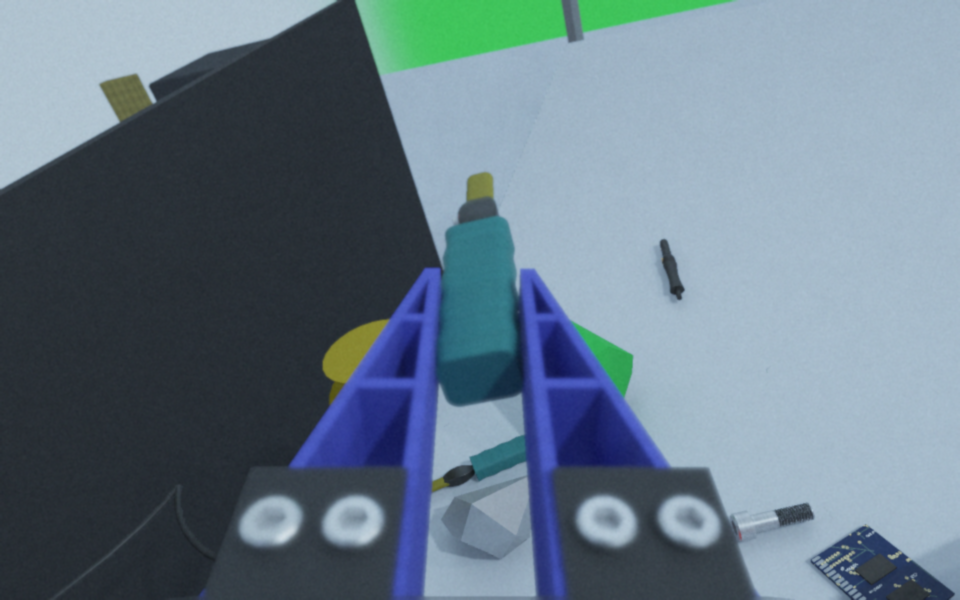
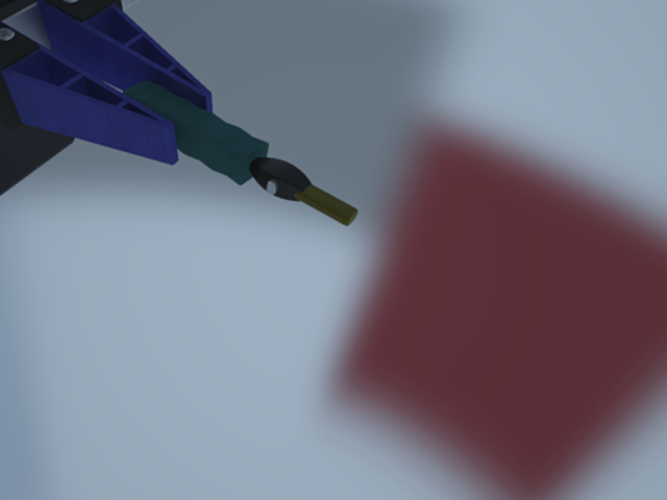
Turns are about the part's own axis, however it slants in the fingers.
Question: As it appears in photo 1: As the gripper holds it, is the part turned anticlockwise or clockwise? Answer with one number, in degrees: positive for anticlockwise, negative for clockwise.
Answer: 14
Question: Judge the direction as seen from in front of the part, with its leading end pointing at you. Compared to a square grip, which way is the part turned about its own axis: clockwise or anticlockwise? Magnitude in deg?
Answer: 14° clockwise
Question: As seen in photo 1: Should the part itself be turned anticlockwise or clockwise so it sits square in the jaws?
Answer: clockwise
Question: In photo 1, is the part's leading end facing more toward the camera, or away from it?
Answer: away
